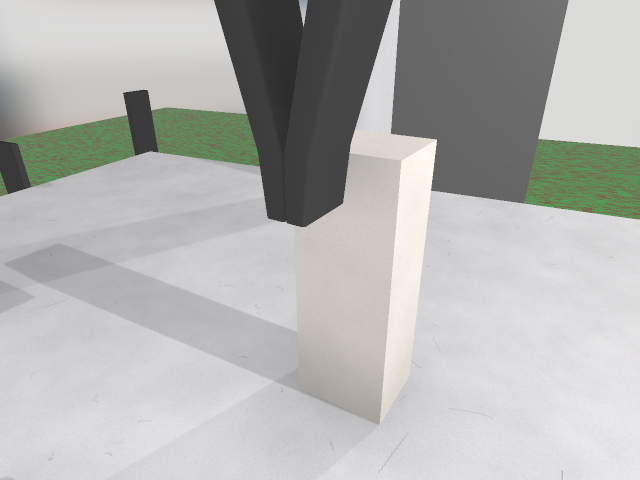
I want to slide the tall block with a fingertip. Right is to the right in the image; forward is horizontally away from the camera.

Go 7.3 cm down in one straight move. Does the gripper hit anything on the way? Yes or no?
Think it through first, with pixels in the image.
Path of the gripper's tip: (306, 209) to (310, 410)
Height above the table: 8.8 cm to 1.5 cm
Nothing is in the way.
Answer: No
